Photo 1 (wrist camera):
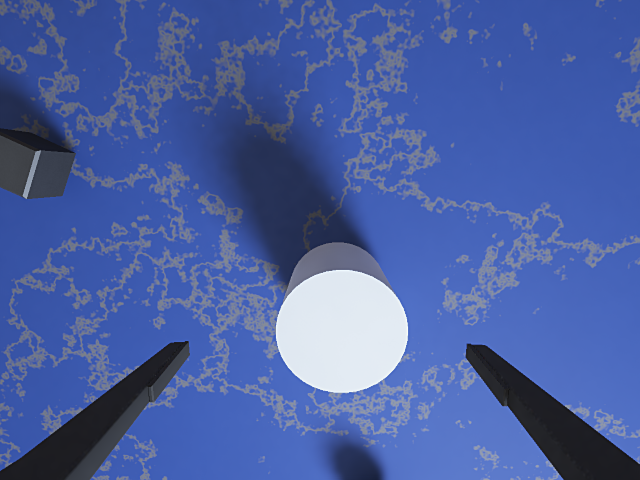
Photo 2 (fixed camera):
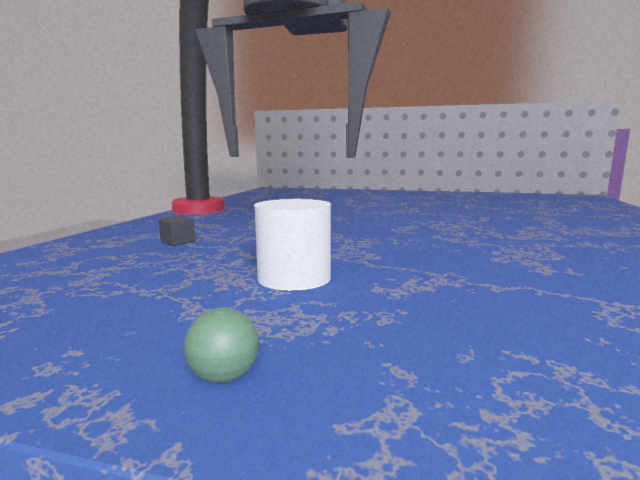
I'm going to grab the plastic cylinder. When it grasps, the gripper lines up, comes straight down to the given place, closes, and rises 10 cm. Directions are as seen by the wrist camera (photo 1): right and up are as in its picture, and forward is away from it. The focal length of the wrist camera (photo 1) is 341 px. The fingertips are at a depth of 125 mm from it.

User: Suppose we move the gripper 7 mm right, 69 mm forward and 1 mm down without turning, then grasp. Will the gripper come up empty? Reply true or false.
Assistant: false

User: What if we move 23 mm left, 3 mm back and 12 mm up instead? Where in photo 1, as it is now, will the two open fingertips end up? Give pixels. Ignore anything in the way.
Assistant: [123, 316] and [405, 317]
